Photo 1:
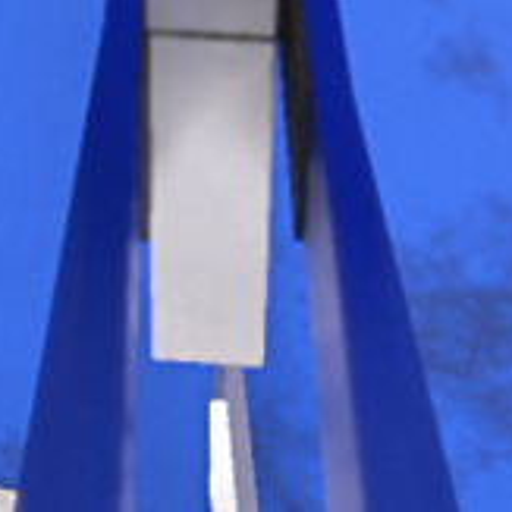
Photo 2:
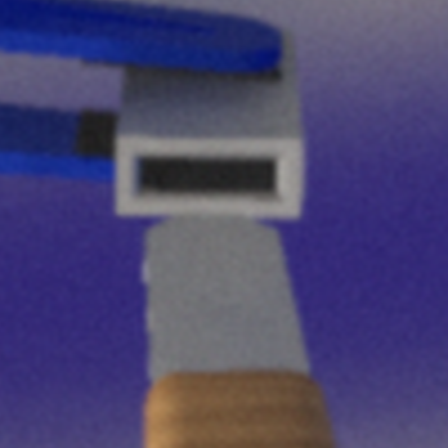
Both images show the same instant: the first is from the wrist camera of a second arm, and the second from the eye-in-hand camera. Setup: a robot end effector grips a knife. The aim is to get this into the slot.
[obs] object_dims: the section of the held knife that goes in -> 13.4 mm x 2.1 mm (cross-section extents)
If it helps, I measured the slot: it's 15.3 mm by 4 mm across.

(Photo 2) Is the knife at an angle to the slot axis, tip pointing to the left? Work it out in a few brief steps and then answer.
Tip at [208, 217]
50 mm back along its center line: [231, 391]
If it were straight, that would be at [204, 437]
The difference has a component of 26.4 px to the right
At about 11.84 px/mm, that's 26.4 / 11.84 = 2.2 mm
Its tail end leans asin(2.2 / 50) = 3° that way, so its tip points to the left
Answer: yes
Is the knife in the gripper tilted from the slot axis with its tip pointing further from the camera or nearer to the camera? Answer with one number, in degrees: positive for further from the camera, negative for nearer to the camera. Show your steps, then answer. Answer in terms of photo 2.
Tip at [208, 217]
50 mm back along its center line: [231, 391]
If it were straight, that would be at [204, 437]
The difference has a component of 45.4 px nearer to the camera
At about 10.61 px/mm, that's 45.4 / 10.61 = 4.3 mm
Its tail end leans asin(4.3 / 50) = 5° that way, so its tip points further from the camera
Answer: 5
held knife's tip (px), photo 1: [220, 370]
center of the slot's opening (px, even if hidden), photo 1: [215, 265]
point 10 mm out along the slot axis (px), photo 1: [214, 345]
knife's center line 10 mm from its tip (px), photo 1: [228, 440]
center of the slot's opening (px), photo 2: [209, 177]
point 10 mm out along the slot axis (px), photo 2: [208, 211]
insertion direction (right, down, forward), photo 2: [-0.02, -0.39, 0.92]
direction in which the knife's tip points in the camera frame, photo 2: [-0.06, -0.31, 0.95]
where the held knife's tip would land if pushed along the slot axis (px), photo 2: [209, 172]
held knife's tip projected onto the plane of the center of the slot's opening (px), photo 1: [221, 265]
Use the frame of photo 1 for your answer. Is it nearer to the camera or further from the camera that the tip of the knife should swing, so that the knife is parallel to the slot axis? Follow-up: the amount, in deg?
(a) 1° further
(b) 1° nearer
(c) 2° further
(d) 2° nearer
c
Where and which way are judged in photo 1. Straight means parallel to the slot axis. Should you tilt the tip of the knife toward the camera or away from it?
away
